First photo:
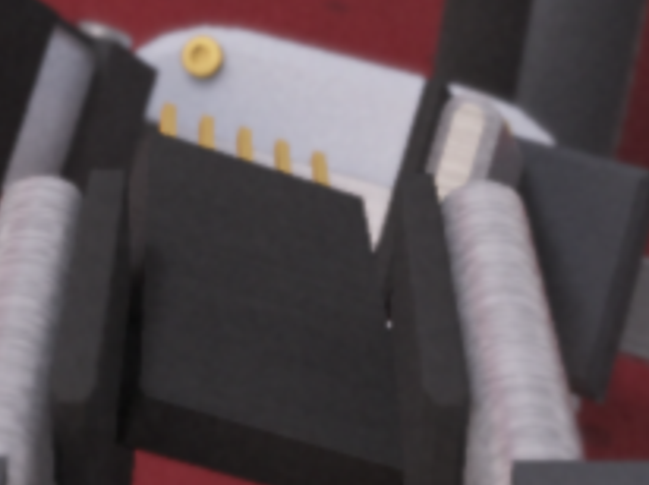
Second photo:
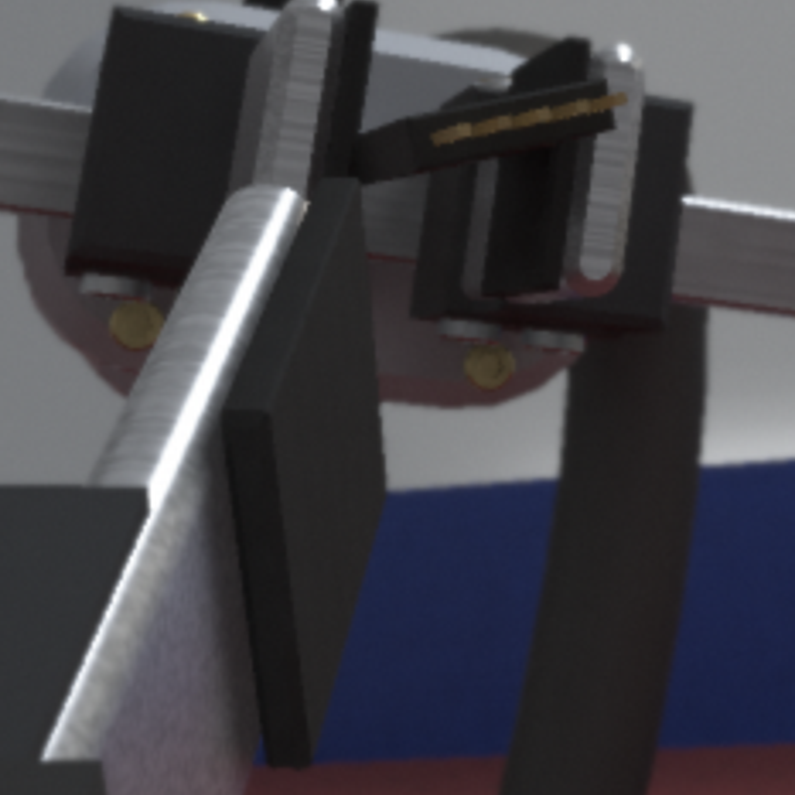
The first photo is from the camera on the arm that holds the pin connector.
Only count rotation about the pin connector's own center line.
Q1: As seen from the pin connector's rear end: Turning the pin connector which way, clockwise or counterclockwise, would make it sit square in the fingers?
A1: Counterclockwise

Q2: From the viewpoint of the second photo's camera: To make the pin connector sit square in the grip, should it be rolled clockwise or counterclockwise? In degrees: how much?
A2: 20 deg clockwise

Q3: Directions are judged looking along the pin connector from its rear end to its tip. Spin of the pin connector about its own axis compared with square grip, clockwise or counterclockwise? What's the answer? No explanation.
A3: Clockwise
